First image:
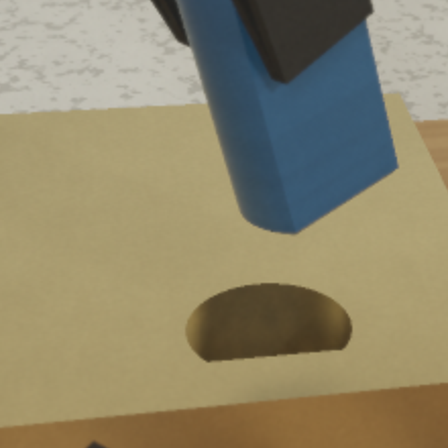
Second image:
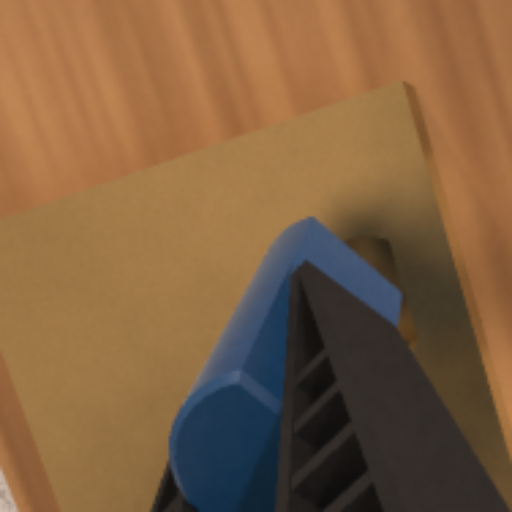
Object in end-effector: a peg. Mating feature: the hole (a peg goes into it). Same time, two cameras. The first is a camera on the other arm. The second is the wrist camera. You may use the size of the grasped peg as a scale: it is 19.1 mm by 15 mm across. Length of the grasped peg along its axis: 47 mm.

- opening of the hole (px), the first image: [269, 327]
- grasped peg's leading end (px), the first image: [320, 191]
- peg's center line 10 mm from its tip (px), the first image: [300, 117]
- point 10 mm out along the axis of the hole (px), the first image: [269, 257]
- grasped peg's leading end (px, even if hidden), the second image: [331, 281]
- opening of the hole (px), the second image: [367, 301]
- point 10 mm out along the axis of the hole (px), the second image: [356, 312]
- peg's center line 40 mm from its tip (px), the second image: [282, 428]
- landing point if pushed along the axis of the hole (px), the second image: [355, 264]
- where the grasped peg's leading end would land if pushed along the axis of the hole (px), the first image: [318, 323]
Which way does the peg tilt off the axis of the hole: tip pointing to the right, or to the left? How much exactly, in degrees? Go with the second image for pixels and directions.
left, 4 degrees
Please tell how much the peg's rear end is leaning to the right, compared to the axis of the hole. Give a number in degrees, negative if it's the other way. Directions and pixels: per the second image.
4
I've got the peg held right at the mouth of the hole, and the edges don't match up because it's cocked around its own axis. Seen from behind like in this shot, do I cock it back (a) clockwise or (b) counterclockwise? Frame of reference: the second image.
a
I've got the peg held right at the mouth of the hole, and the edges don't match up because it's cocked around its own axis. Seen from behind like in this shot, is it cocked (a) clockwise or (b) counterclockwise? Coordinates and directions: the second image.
b
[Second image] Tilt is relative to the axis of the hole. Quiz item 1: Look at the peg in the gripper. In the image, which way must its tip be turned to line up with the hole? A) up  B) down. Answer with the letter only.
B
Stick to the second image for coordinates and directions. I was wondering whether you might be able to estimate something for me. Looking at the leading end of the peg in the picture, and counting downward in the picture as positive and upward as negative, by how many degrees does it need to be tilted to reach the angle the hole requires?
+13°
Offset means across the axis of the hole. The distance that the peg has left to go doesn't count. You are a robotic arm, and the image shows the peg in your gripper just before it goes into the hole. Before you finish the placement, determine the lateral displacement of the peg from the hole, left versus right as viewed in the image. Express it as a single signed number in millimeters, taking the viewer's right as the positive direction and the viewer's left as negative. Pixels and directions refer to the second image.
-2 mm
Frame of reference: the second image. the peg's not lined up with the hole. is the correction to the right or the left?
to the right
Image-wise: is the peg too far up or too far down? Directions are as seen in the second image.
Too far up
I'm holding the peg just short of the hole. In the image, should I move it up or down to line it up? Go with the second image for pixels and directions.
down
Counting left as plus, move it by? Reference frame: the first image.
6 mm
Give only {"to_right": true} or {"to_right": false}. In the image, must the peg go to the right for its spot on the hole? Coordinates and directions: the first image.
{"to_right": false}
